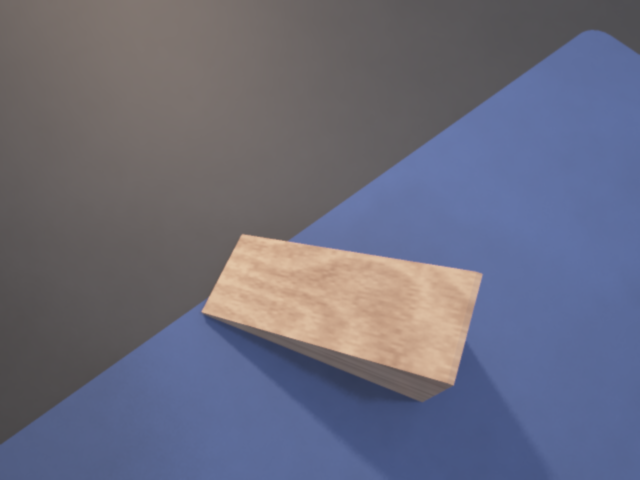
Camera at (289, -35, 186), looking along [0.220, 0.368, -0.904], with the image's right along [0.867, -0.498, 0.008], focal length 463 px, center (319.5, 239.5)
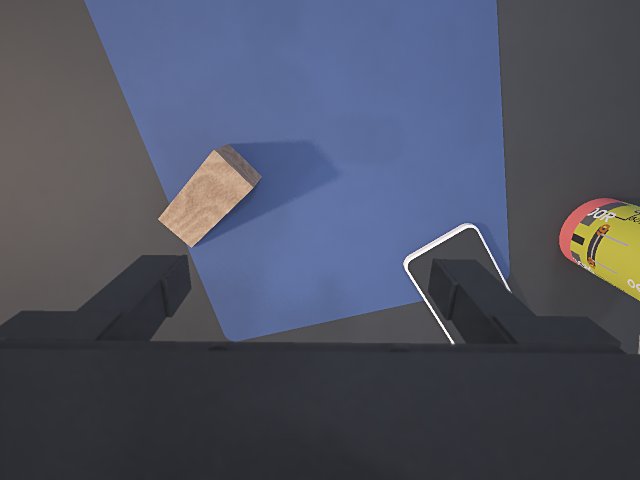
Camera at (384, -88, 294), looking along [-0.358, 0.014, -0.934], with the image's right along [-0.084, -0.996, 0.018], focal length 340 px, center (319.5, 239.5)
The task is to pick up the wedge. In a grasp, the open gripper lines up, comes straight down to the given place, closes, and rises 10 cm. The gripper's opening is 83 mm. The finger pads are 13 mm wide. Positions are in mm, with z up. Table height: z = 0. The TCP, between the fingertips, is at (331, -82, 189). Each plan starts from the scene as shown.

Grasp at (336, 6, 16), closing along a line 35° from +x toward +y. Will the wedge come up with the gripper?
Yes.

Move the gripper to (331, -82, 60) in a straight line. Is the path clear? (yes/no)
yes

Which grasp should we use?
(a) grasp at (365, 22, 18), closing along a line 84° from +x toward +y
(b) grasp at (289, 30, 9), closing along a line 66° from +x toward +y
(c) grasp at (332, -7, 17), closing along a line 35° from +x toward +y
(c)

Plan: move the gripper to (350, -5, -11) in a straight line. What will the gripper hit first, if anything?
The table

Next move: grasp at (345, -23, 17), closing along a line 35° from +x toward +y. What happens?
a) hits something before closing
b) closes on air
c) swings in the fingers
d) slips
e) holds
e

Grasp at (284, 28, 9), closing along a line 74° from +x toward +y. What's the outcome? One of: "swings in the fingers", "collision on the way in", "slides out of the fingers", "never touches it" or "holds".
slides out of the fingers

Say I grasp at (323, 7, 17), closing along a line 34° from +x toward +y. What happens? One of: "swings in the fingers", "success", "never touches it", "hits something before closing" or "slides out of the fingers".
success

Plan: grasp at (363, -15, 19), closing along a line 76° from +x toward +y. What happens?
It slips out as the fingers close.

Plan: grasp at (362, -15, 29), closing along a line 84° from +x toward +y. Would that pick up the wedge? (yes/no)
no
